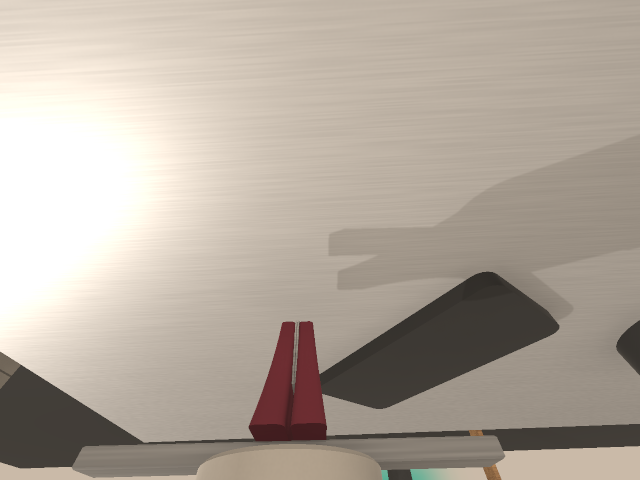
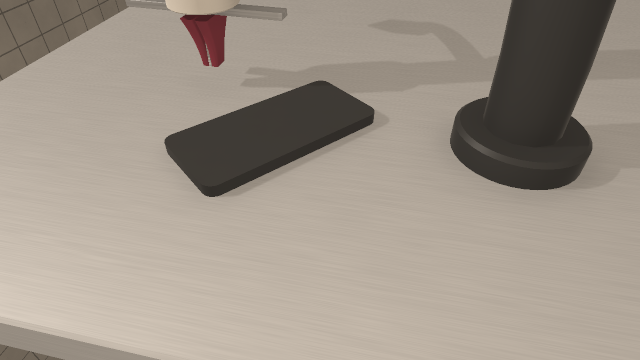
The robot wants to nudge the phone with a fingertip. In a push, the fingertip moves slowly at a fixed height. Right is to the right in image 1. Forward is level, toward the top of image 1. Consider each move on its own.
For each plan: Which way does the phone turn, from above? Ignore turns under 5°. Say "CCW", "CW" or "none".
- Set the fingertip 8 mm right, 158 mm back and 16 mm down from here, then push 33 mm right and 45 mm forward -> none
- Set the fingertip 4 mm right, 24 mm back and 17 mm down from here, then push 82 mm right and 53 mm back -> CCW
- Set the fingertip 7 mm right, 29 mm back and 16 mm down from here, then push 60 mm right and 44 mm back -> CCW
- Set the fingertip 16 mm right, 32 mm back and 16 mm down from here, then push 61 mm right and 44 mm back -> CCW
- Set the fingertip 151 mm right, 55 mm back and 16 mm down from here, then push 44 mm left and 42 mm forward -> CCW
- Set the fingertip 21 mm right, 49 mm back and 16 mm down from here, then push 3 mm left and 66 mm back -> CCW
